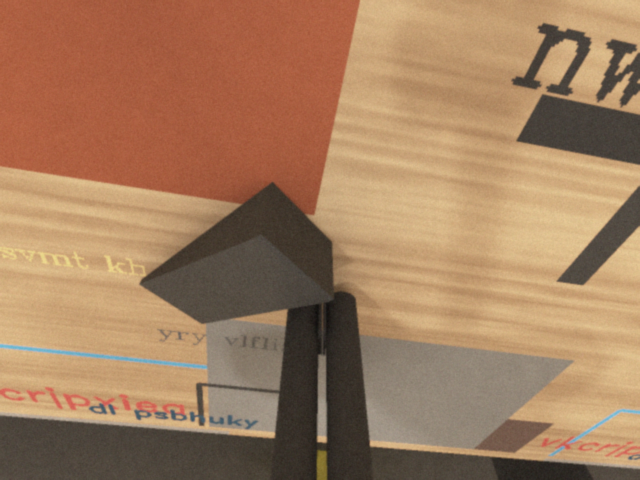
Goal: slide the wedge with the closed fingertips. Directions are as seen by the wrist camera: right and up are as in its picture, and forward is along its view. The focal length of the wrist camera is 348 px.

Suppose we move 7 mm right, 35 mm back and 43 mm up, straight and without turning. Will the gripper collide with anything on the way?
Yes.

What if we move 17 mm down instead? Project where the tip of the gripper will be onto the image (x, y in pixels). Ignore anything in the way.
(322, 342)
